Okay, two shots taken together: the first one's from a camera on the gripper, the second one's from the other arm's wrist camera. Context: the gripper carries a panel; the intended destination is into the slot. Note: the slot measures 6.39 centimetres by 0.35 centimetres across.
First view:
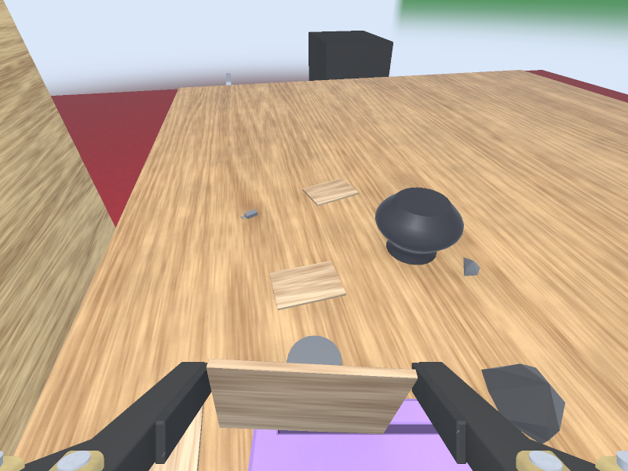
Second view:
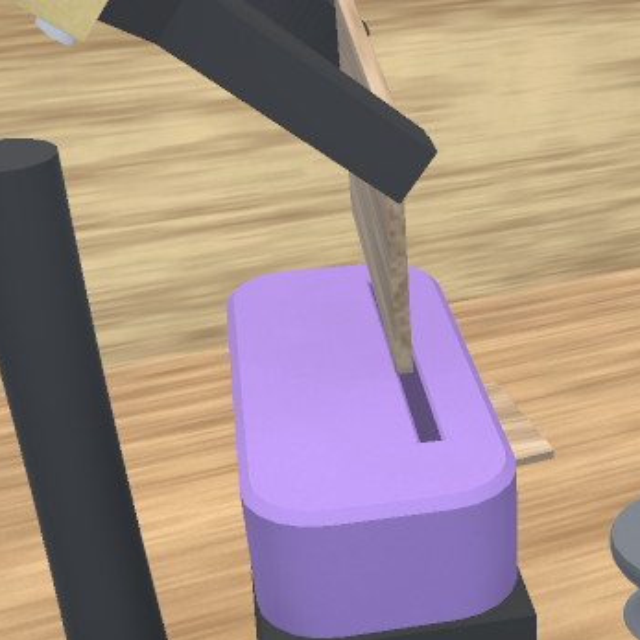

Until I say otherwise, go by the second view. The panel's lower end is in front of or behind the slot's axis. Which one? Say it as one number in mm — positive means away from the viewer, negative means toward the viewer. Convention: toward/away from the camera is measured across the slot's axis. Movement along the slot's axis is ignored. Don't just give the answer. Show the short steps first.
The second view: bottom at [379, 284], slot at [401, 350]
The first view: bottom at [302, 427], slot at [358, 428]
Let g be the gap along the axis, d the offset away from the second view's camera, and s the offset to the right in the second view
s ≈ -3.2 mm
In the second view it looks 12.7 mm out along the axis: 0.9 g + 0.45 d = 12.7
In the first view it looks -20.5 mm across the axis (right is positive): -0.97 d - 0.22 s = -20.5
Solving: g = 3.2 mm, d = 21.9 mm
Answer: 21.9
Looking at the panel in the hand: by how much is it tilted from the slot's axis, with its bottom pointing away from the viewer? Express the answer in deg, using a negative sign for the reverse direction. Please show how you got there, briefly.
Bottom at [379, 284]
30 mm back along its center line: [369, 132]
If it were straight, that would be at [367, 126]
The difference has a component of 5.1 px toward the viewer
At about 1.69 px/mm, that's 5.1 / 1.69 = 3.0 mm
Its upper end leans asin(3.0 / 30) = 6° that way, so its bottom points away from the viewer
Answer: 6
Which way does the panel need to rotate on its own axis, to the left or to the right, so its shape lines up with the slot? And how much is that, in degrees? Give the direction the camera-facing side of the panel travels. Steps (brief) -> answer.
Across its bottom, its midline runs from [371, 284] to [386, 283]
Matched to the slot, that would run from [371, 284] to [386, 283]
So it's rolled about 0°
Answer: 0°
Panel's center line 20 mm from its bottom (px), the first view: [307, 404]
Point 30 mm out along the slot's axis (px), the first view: [366, 393]
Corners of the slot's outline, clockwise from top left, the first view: [278, 423], [437, 423], [439, 433], [277, 433]
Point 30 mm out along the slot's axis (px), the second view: [390, 185]
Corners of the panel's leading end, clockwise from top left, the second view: [351, 211], [365, 210], [413, 373], [396, 374]
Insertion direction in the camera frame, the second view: [0.00, 0.83, 0.55]
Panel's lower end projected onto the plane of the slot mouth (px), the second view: [380, 300]
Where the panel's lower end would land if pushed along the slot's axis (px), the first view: [302, 430]
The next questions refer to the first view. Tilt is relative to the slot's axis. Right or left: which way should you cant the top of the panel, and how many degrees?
Left, 6 degrees
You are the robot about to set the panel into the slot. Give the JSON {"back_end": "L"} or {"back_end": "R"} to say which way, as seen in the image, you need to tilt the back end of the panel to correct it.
{"back_end": "L"}
